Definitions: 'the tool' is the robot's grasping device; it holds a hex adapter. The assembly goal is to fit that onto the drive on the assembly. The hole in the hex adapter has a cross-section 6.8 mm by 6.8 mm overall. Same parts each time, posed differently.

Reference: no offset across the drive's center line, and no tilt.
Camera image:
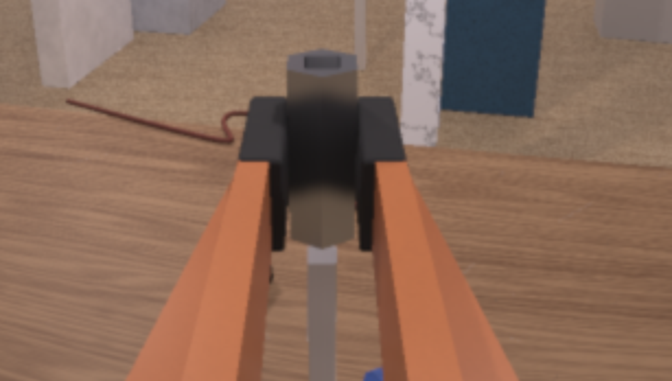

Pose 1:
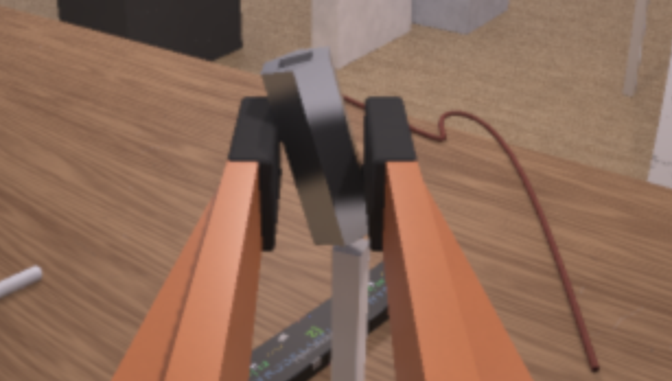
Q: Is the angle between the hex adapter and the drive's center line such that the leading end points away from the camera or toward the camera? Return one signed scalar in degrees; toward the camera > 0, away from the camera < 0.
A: 5
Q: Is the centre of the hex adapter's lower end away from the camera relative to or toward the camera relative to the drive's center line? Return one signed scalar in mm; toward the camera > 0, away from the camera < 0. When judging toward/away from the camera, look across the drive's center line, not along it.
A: 0.0
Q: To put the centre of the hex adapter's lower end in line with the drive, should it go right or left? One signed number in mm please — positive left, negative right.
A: -1.3
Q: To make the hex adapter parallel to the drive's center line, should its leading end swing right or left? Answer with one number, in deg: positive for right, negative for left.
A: -16

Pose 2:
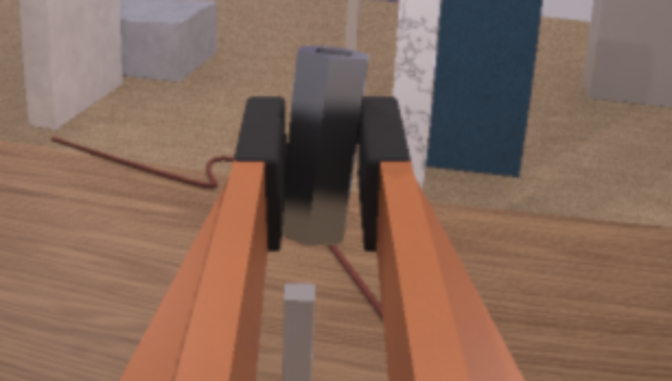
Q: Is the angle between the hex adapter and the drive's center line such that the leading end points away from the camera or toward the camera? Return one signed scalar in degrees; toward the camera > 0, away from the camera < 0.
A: 7
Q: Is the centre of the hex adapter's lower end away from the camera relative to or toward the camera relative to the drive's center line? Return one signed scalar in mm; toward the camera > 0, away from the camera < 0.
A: -3.1
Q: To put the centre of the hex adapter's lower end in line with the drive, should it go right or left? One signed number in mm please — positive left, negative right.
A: 2.1
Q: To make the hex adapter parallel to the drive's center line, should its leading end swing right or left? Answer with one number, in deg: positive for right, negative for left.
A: 4

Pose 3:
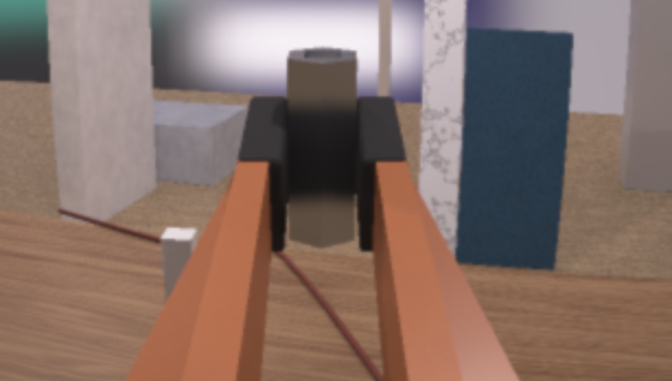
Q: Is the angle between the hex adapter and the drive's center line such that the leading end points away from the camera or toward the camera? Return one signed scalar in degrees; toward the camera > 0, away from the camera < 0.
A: -5
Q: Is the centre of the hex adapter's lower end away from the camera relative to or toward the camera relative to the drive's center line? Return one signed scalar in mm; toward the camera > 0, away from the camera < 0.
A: 3.2
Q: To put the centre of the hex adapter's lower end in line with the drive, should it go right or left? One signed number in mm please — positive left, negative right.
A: 29.5
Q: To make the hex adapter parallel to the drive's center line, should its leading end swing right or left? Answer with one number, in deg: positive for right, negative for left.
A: -1

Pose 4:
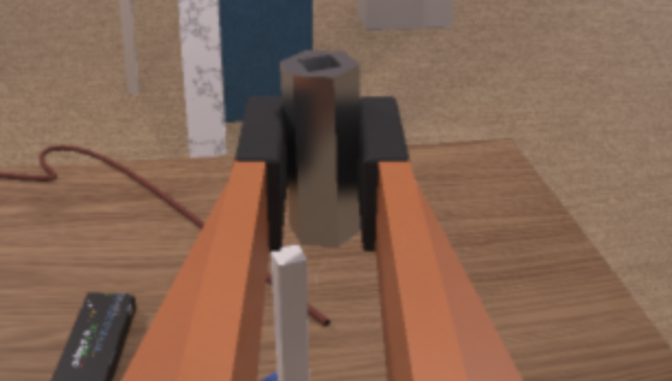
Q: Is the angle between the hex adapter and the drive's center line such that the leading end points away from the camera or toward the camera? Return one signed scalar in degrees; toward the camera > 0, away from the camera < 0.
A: -2
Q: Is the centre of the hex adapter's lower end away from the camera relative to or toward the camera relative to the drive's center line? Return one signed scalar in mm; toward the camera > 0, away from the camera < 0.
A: 1.4
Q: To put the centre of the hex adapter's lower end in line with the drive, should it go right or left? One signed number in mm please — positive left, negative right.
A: 7.8
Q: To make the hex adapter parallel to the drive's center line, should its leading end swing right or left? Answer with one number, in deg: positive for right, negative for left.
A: -1

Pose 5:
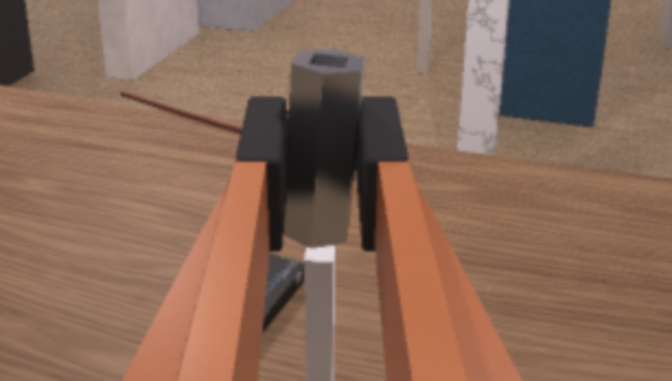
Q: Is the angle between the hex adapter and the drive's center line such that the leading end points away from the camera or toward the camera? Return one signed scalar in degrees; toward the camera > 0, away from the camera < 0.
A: 2
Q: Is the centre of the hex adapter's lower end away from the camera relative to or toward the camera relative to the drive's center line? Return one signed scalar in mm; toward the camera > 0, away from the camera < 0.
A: 6.4
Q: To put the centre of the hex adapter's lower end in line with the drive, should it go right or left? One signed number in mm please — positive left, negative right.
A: -0.7
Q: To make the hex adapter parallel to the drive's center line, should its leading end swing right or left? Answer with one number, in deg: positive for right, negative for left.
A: 4

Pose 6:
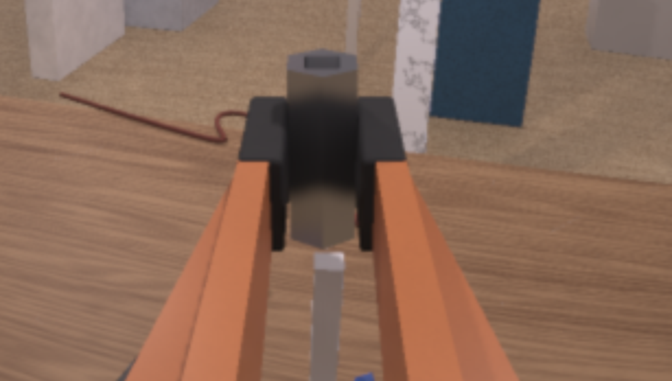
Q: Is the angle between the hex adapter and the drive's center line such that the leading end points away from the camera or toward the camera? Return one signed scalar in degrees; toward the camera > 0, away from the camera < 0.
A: 0
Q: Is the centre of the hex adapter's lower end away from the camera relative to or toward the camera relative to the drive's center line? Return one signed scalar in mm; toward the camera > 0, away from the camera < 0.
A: -0.5
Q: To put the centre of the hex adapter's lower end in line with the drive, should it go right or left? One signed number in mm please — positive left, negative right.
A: -1.8
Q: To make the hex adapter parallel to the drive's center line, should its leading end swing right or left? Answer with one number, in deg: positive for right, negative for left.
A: -2

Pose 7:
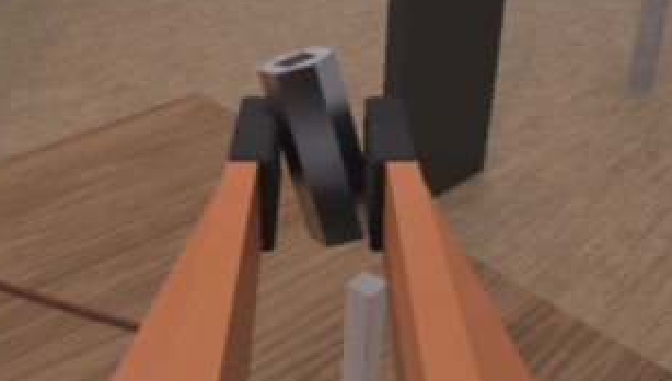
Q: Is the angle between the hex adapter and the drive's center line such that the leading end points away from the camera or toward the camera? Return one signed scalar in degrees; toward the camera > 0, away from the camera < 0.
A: 8
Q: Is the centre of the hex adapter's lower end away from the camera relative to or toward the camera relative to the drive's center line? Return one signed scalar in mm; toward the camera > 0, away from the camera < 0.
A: -2.9
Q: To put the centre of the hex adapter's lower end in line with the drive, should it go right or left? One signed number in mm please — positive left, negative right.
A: -5.2
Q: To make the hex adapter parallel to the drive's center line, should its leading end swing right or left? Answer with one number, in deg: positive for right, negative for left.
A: -17
